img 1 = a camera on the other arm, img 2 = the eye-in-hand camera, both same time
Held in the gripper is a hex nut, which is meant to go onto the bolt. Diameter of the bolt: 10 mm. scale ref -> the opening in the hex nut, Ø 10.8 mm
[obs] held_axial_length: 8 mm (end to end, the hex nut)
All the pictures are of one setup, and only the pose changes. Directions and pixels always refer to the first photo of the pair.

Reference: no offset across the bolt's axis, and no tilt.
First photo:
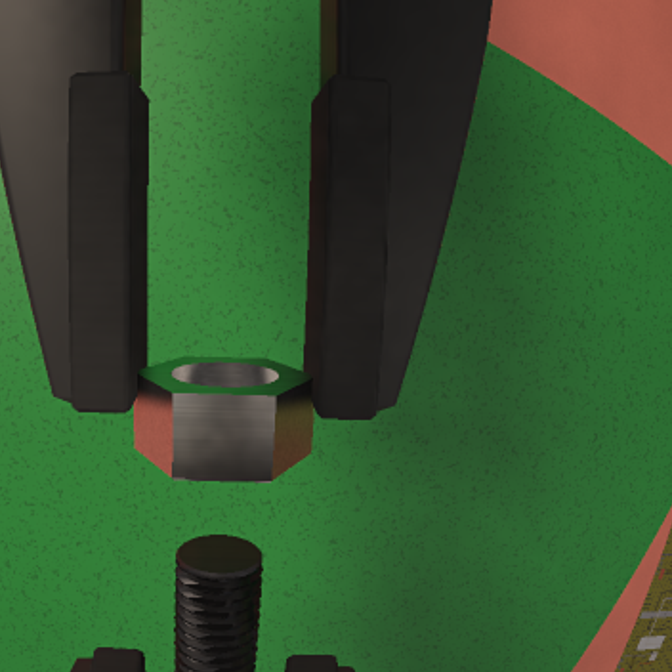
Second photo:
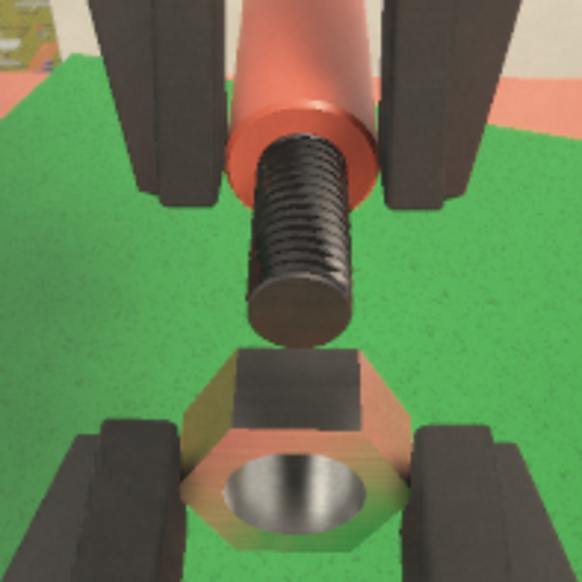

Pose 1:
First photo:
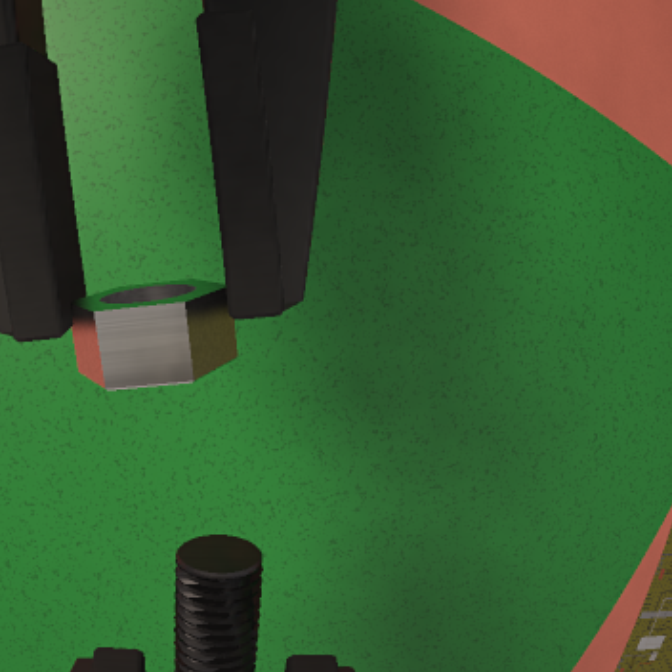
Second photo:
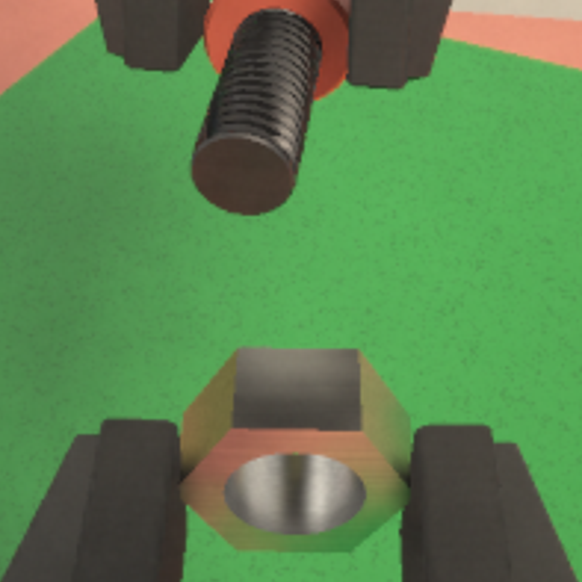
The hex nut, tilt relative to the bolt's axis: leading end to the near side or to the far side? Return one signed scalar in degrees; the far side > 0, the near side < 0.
3
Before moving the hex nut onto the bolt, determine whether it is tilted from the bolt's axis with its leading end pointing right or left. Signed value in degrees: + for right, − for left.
7
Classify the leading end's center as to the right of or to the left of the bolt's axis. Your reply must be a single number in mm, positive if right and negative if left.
-7.2
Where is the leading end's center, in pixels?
x=157, y=366

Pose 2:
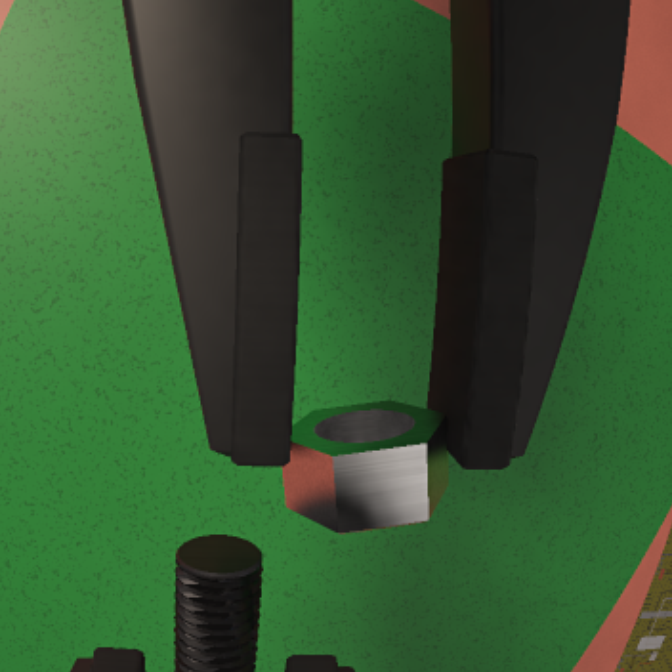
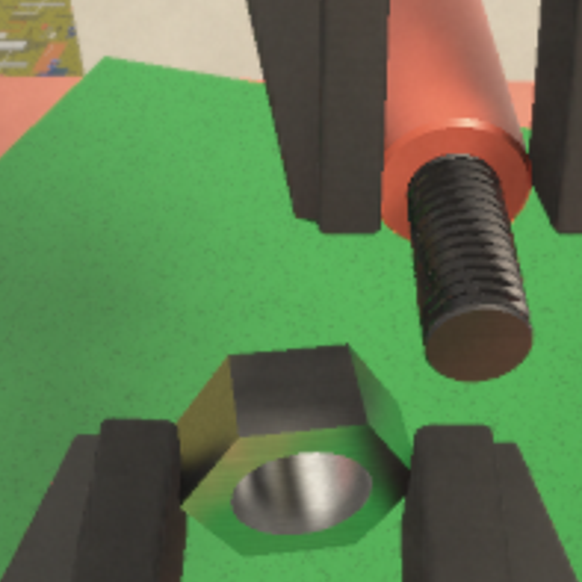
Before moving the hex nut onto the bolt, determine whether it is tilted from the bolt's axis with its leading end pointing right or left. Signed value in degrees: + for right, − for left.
9
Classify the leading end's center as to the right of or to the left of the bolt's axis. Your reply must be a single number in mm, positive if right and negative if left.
16.0
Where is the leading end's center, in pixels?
x=369, y=498

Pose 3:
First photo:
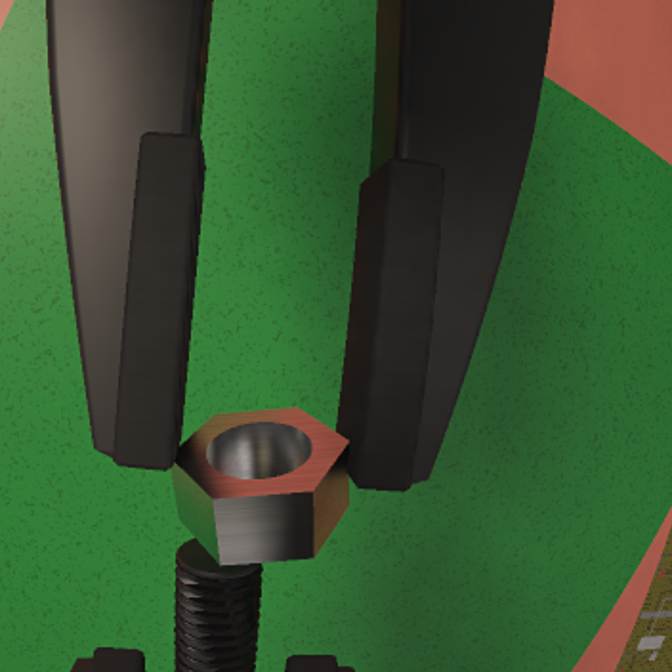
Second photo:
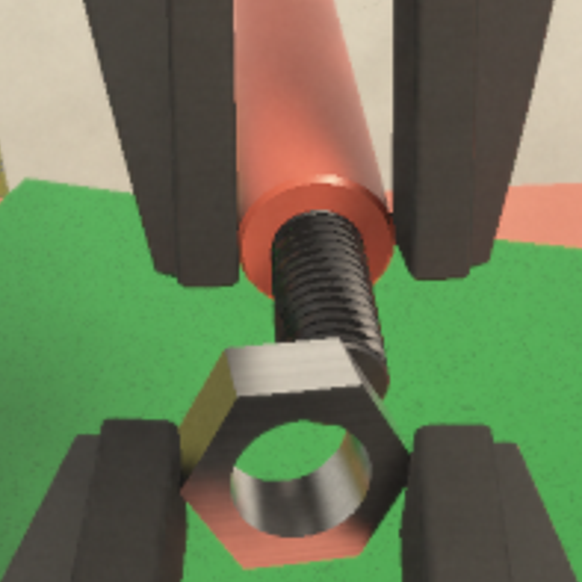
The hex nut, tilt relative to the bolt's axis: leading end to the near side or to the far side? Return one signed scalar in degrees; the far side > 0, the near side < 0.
13
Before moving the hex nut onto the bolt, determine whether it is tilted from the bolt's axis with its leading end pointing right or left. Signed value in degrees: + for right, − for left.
6
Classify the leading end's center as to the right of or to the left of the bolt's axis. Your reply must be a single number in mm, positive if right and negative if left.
4.7
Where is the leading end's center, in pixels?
x=264, y=515

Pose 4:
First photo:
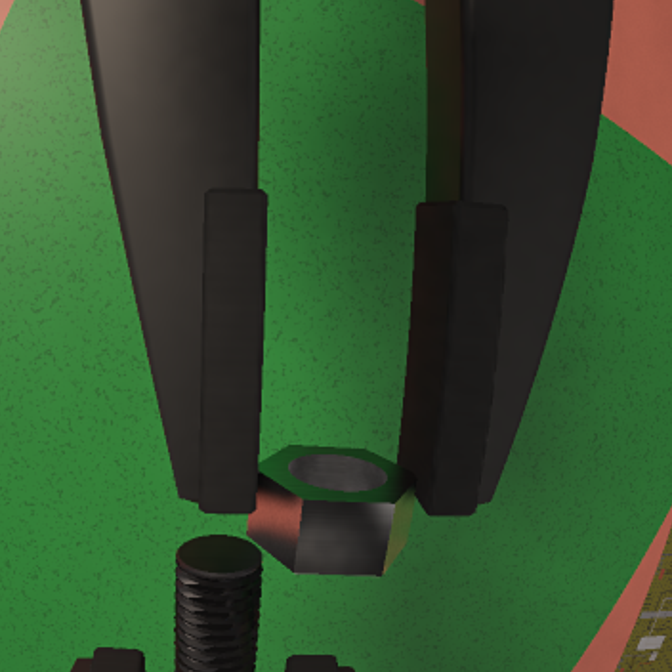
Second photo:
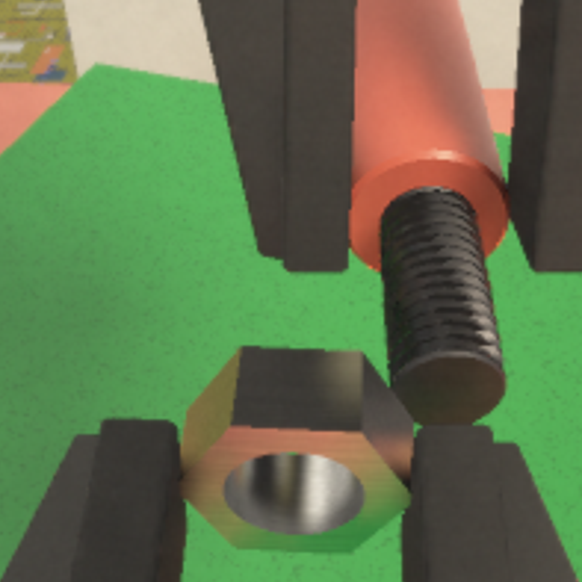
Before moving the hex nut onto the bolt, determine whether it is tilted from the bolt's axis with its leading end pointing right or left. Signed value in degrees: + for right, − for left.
-2
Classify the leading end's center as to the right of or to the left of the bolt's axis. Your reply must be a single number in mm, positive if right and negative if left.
12.0
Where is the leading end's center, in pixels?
x=328, y=541
